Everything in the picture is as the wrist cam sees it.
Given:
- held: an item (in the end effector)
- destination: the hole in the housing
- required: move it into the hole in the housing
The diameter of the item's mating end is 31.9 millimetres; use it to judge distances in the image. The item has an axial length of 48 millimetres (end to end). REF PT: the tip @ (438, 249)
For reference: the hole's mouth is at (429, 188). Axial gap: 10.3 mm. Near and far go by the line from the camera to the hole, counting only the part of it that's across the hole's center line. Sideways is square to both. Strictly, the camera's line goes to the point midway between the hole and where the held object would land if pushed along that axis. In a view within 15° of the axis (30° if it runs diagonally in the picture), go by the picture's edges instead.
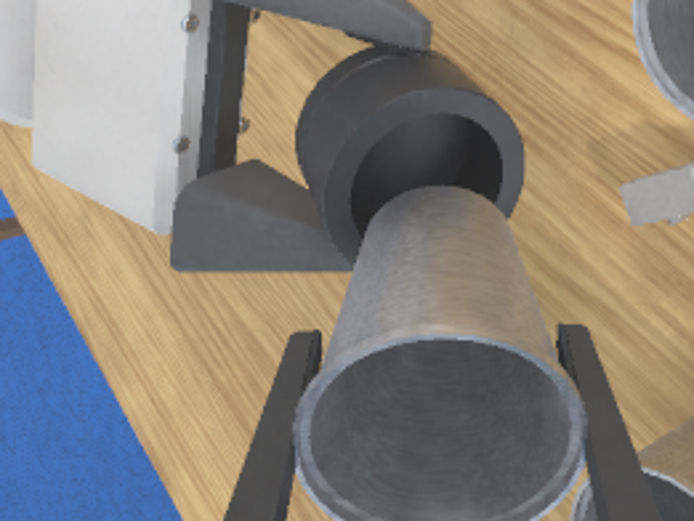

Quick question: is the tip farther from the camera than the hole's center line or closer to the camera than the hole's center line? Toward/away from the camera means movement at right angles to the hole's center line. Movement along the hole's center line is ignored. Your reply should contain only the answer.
Farther

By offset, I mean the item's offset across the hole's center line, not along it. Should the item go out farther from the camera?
No

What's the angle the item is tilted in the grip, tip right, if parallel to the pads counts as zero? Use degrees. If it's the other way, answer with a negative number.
0

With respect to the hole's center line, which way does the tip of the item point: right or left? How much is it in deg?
19° right

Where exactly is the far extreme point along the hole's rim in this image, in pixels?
(464, 240)

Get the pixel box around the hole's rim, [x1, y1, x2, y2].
[350, 113, 502, 258]

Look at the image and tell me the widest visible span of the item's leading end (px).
151

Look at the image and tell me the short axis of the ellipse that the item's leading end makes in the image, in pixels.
123

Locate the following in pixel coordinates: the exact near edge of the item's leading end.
(404, 192)

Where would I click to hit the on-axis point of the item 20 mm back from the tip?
(439, 317)

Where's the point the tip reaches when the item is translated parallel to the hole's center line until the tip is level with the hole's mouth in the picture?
(422, 224)

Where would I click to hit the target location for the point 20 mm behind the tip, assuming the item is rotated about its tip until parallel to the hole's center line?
(476, 308)
